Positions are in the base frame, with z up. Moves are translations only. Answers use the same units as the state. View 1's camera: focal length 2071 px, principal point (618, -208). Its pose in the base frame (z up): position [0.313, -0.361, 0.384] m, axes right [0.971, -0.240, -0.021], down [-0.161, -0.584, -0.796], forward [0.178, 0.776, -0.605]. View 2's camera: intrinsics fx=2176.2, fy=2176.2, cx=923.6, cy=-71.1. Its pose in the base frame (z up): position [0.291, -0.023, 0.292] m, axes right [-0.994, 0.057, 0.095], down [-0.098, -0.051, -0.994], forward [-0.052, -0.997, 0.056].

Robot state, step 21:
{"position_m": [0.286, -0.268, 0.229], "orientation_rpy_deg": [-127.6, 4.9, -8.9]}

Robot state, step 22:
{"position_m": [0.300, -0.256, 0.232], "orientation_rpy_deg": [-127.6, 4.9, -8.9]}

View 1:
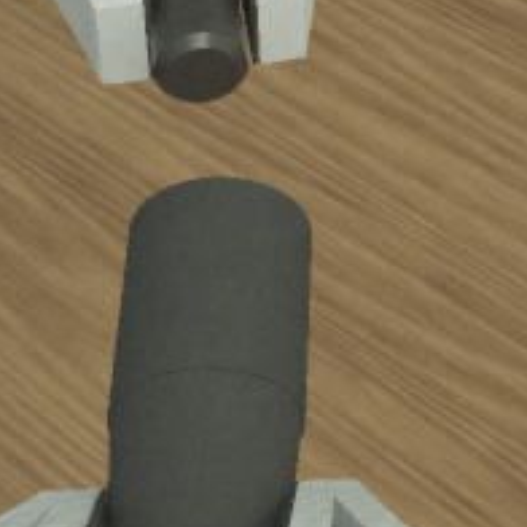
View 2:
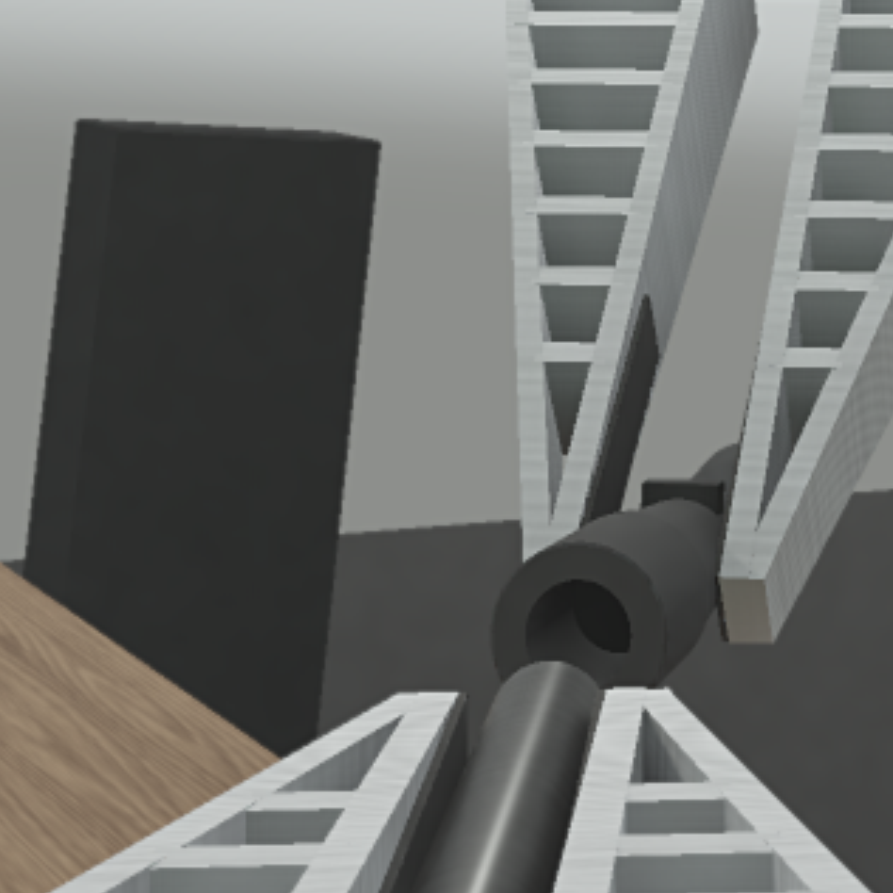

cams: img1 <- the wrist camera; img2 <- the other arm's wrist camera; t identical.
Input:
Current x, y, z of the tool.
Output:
[0.300, -0.256, 0.232]
